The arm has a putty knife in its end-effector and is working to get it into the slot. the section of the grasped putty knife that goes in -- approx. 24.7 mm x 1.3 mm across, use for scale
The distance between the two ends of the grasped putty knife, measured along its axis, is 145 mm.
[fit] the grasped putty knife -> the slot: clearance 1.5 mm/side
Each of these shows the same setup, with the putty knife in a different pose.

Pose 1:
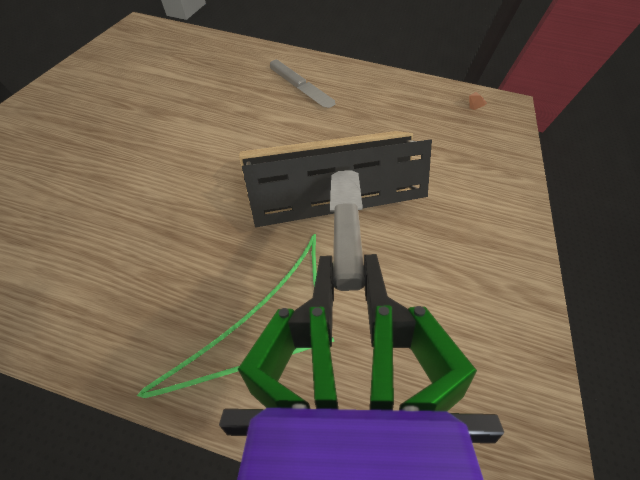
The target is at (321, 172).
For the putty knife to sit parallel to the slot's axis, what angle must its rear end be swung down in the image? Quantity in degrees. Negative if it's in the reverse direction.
-13
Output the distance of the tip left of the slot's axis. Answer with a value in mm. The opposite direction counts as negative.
-18.5
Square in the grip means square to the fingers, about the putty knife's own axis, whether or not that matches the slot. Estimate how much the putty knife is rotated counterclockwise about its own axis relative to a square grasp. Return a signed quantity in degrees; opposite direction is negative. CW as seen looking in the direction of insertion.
1
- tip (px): (344, 171)
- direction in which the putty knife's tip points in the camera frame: [0.05, -0.62, 0.78]
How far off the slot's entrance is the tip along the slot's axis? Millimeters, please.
Hard to tell from this far: probably 0 to 26 mm. A closer look would help.

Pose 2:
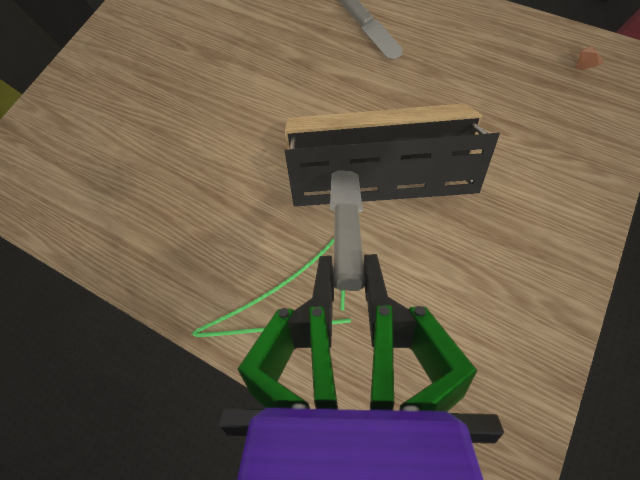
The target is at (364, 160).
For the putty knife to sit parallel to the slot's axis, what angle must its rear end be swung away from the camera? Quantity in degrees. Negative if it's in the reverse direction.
3
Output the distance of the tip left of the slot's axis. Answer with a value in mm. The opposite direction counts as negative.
20.6
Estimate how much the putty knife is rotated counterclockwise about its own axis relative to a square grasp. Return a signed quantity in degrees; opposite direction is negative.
-7
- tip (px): (344, 171)
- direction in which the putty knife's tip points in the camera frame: [0.05, -0.62, 0.78]
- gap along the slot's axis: 6.9 mm

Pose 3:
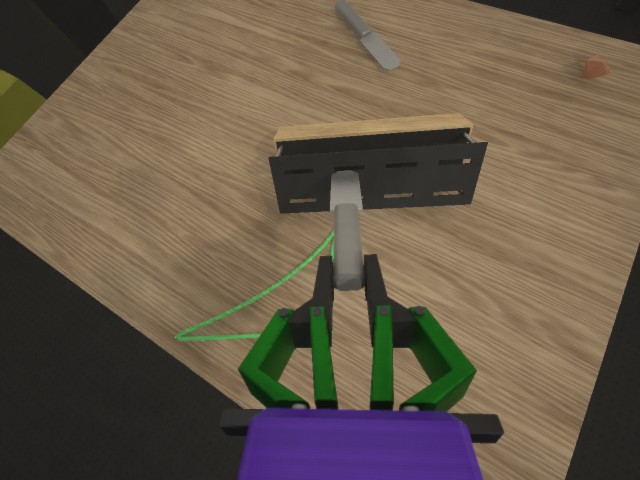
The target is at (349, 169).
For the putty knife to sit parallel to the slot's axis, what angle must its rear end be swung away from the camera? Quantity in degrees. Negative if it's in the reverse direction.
0
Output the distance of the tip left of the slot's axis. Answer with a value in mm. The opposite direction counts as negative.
4.1
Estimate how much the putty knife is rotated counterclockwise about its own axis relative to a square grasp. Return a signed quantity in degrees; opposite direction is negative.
0
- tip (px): (344, 171)
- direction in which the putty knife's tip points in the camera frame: [0.05, -0.62, 0.78]
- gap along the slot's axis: 0.1 mm

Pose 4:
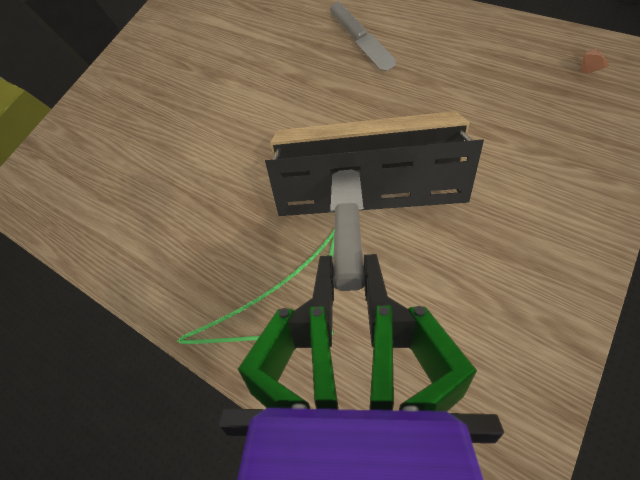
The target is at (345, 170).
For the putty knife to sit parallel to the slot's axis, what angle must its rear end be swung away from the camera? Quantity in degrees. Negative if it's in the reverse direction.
0
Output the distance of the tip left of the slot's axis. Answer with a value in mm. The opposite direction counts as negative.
-0.3
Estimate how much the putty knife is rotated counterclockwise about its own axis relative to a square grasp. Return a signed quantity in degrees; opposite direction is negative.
2
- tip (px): (345, 170)
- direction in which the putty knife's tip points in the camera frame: [0.06, -0.62, 0.78]
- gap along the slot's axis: 0.2 mm

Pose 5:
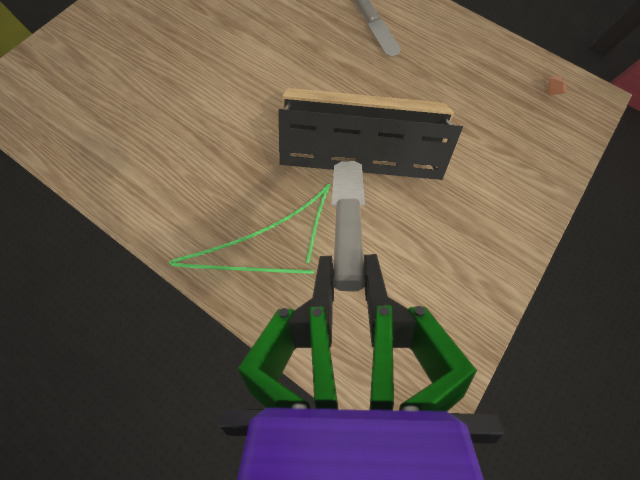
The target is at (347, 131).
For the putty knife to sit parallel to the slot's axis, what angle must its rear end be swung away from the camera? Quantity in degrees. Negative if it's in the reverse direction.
-3
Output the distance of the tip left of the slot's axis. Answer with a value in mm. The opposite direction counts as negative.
0.4
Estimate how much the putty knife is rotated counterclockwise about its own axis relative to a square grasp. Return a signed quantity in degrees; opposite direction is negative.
-1
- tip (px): (347, 161)
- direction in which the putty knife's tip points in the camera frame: [0.07, -0.67, 0.74]
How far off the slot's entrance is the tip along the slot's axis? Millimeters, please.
Hard to tell from this far: probably 40 to 74 mm. A closer look would help.

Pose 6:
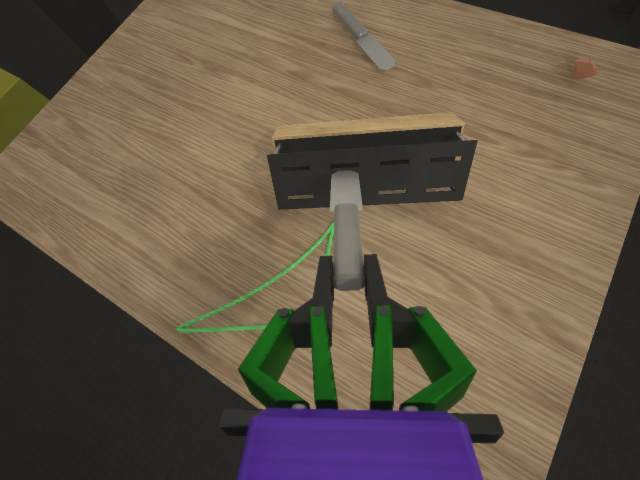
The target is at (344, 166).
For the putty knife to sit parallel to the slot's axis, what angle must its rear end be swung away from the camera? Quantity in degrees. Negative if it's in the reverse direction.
0
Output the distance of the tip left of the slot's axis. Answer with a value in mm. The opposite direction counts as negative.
0.0
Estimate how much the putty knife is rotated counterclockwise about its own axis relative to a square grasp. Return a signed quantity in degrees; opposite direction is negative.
0
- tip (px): (344, 171)
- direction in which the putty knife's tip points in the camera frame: [0.05, -0.62, 0.78]
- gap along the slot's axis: 11.1 mm

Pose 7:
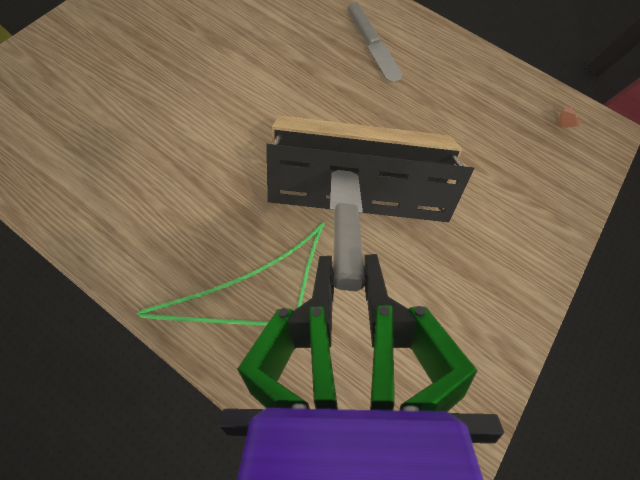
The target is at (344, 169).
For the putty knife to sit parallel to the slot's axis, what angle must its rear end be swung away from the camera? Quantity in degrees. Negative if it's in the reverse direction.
0
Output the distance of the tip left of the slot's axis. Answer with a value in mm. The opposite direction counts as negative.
-0.5
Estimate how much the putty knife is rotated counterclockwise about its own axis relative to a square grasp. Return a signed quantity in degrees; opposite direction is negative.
-11
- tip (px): (344, 171)
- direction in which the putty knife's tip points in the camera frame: [0.05, -0.62, 0.78]
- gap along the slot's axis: 4.3 mm

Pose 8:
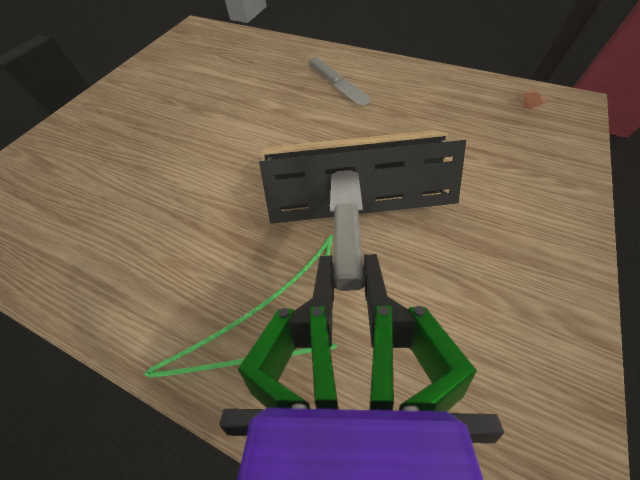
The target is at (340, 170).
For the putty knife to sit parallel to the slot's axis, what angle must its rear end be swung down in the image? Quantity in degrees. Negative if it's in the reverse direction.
-13
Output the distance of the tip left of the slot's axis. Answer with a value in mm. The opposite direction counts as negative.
-4.2
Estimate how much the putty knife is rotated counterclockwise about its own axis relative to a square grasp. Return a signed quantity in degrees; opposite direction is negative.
0
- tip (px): (344, 171)
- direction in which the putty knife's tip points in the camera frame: [0.05, -0.62, 0.78]
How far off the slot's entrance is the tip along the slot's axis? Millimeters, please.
Hard to tell when looking along the axis: probably 0 to 11 mm. A side view would settle it.
